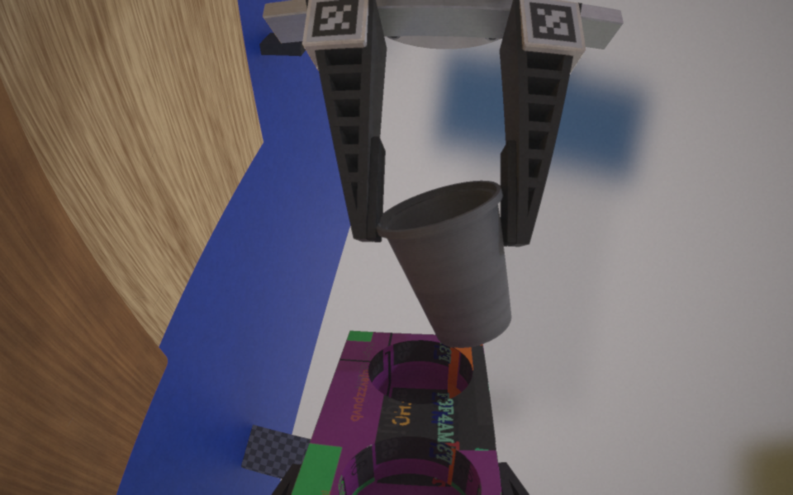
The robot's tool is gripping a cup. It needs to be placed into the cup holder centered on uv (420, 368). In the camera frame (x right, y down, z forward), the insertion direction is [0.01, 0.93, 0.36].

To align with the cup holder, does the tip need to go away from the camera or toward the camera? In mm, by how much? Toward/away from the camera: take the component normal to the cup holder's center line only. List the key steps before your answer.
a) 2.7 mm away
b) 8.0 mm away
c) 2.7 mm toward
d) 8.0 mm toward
Tip at (473, 323), cup holder at (420, 368)
Gap along the axis ≈ 12.1 mm
Pushed straight in, it lands at (470, 356)
Its miss has a component of 15.6 px away from the camera
Scale that way ≈ 1.95 px/mm
Offset = 15.6 / 1.95 = 8.0 mm
So: d
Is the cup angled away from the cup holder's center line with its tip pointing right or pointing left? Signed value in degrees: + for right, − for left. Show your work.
Tip at (473, 323)
30 mm back along its center line: (446, 232)
If it were straight, that would be at (480, 228)
The difference has a component of 34.5 px left
At about 3.7 px/mm, that's 34.5 / 3.7 = 9.3 mm
Its back end leans asin(9.3 / 30) = 18° that way, so its tip points right
So: 18
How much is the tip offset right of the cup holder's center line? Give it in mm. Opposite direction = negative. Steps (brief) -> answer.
Tip at (473, 323), cup holder at (420, 368)
Gap along the axis ≈ 12.1 mm
Pushed straight in, it lands at (470, 356)
Its miss has a component of 48.9 px right
Scale that way ≈ 3.27 px/mm
Offset = 48.9 / 3.27 = 15.0 mm
So: 15.0
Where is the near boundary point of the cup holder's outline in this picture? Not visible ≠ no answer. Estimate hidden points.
(415, 403)
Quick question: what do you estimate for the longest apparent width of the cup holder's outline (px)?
105 px
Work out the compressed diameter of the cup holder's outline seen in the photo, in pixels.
64 px
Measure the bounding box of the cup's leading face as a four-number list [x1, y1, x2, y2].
[436, 302, 511, 348]
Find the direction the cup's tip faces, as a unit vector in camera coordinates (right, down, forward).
[0.32, 0.89, 0.32]
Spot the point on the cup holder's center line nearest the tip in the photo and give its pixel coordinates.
(421, 335)
